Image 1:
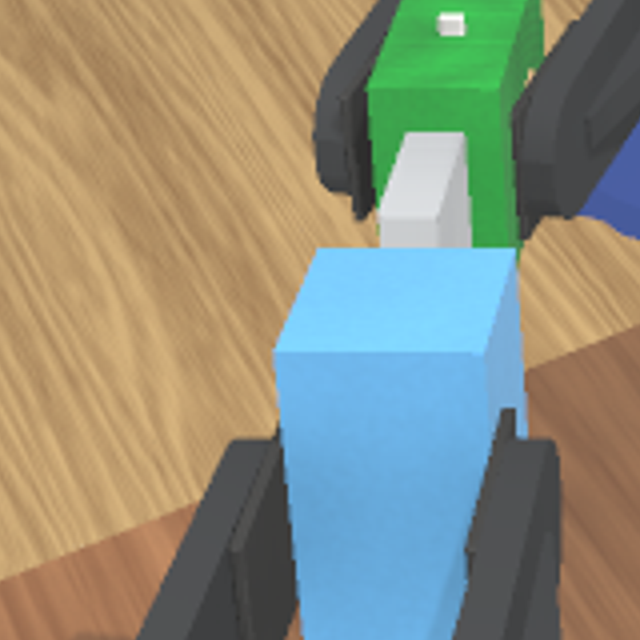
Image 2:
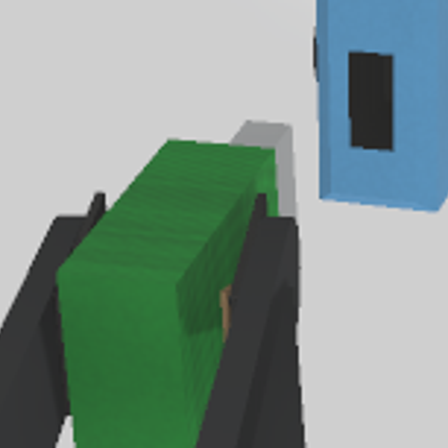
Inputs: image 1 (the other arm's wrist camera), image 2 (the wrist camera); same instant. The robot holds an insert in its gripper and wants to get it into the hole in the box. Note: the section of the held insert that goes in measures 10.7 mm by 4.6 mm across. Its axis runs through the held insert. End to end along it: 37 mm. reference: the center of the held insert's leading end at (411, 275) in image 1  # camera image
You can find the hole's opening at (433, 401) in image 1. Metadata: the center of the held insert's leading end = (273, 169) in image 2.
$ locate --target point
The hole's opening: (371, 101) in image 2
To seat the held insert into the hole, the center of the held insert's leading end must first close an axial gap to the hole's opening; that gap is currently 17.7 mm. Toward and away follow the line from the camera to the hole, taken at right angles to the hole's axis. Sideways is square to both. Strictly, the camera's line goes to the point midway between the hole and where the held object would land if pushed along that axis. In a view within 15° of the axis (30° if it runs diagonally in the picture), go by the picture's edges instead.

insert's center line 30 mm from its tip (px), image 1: (473, 90)
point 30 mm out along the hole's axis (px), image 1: (496, 204)
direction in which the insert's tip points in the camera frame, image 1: [-0.01, 0.44, -0.90]
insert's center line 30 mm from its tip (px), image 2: (156, 332)
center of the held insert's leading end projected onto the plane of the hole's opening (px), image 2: (330, 99)
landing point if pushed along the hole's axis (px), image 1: (368, 397)

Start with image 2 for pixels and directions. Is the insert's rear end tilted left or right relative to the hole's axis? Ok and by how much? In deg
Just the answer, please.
0°

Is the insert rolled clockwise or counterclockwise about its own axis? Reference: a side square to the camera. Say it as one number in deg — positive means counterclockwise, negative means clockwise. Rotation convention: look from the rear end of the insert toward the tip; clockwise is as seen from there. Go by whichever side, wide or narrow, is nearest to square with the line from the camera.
34

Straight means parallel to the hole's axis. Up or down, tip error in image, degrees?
Up 3°
